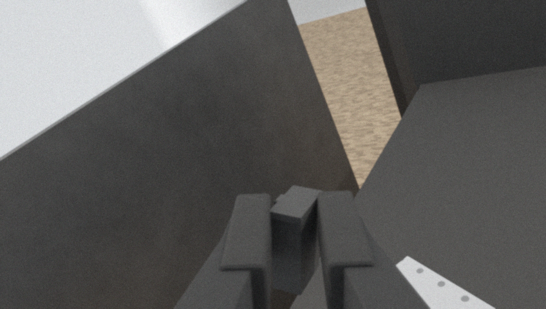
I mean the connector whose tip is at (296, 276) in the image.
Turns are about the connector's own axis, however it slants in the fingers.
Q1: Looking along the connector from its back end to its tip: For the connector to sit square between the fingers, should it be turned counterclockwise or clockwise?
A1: Counterclockwise
